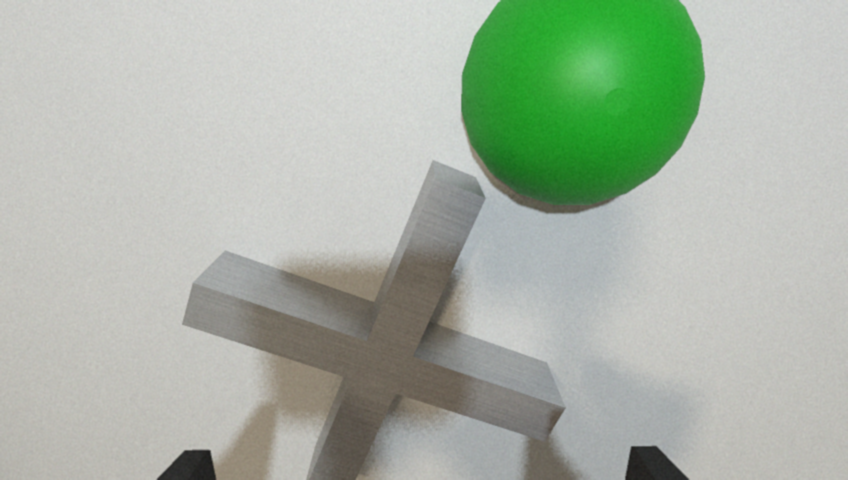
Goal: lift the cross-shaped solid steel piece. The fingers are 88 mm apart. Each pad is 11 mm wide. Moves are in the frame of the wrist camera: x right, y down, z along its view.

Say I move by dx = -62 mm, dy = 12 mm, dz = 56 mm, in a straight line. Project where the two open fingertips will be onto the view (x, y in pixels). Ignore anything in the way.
(99, 423) and (367, 421)

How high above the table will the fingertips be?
32 mm

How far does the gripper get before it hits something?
All the way

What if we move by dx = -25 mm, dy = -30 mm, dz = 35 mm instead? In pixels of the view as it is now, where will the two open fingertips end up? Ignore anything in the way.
(180, 303) and (490, 301)

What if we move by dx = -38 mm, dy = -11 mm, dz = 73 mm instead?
(195, 342) and (438, 341)

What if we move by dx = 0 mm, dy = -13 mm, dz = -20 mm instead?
(163, 443) and (676, 439)

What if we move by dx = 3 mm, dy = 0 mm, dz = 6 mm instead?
(239, 452) and (629, 449)
